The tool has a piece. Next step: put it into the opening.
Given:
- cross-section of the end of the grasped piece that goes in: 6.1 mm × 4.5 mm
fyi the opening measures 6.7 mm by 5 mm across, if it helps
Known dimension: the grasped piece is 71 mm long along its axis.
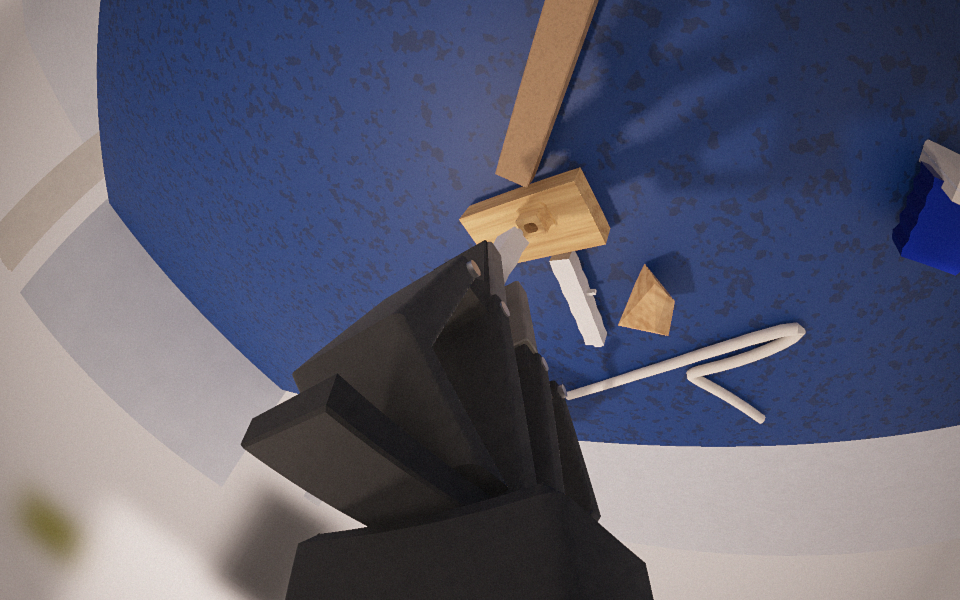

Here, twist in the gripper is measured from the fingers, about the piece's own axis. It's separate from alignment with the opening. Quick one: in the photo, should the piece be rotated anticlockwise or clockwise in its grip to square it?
It should be rotated clockwise in its grip.
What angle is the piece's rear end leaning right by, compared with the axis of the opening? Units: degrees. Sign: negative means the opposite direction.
-2
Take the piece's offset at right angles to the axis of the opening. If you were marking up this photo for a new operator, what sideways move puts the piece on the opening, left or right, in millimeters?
Right, 4 mm
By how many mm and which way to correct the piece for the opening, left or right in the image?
4 mm right
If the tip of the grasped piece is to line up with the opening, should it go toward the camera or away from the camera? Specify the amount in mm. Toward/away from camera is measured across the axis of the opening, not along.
5 mm toward
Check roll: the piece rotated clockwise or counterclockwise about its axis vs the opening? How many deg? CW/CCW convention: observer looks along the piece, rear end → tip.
12° counterclockwise
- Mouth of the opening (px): (530, 227)
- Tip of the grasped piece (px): (517, 233)
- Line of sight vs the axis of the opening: 41°
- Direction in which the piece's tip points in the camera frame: [0.43, -0.68, 0.60]
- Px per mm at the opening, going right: 2.3
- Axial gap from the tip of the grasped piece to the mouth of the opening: 2 mm
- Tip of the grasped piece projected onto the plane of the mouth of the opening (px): (518, 230)
